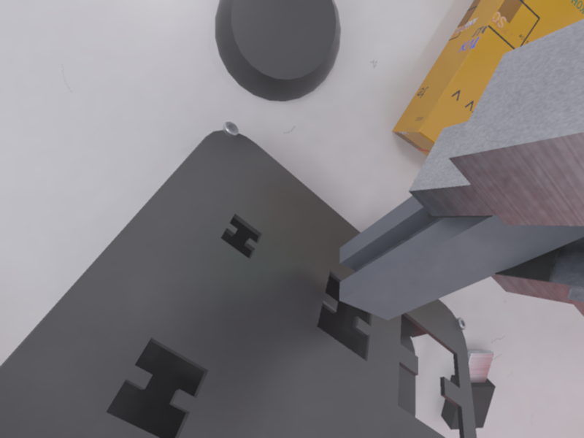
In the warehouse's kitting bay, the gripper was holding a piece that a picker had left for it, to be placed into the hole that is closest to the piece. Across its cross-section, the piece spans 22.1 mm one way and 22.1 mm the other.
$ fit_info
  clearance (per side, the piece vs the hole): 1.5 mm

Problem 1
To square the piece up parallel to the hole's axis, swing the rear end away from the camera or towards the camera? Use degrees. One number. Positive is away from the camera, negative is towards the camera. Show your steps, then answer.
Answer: Tip at [361, 284]
30 mm back along its center line: [424, 248]
If it were straight, that would be at [431, 253]
The difference has a component of 3.0 px towards the camera
At about 1.4 px/mm, that's 3.0 / 1.4 = 2.1 mm
Its rear end leans asin(2.1 / 30) = 4° that way, so its tip points away from the camera
Answer: 4
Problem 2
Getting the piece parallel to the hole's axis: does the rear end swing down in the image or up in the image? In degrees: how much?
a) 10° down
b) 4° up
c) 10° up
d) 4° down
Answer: d
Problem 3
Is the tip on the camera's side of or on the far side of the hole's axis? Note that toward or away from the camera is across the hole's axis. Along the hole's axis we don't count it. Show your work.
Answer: Tip at [361, 284], hole at [347, 313]
Gap along the axis ≈ 12.7 mm
Pushed straight in, it lands at [337, 294]
Its miss has a component of 2.2 px towards the camera
Scale that way ≈ 1.62 px/mm
Offset = 2.2 / 1.62 = 1.4 mm
Answer: camera's side
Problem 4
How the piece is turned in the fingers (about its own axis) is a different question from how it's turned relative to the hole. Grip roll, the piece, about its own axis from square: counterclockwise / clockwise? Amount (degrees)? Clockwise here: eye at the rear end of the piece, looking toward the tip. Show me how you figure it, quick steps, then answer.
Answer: Across its tip, its midline runs from [360, 262] to [362, 308]
Square in the fingers, that would run from [363, 263] to [358, 307]
So it's rolled about 8° counterclockwise
Answer: counterclockwise, 8°
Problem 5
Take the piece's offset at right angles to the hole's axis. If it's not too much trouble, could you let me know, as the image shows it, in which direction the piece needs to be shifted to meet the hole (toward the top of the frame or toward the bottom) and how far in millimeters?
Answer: Toward the bottom of the frame, 8.4 mm
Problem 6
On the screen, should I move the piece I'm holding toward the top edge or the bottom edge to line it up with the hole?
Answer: bottom
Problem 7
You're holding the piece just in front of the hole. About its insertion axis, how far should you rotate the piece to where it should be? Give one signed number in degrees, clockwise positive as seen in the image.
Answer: +11°
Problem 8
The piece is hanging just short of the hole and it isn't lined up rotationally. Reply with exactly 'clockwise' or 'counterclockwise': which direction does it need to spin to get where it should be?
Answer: clockwise
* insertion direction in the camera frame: [-0.61, 0.45, 0.65]
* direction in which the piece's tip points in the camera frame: [-0.53, 0.51, 0.68]
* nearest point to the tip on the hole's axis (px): [372, 304]
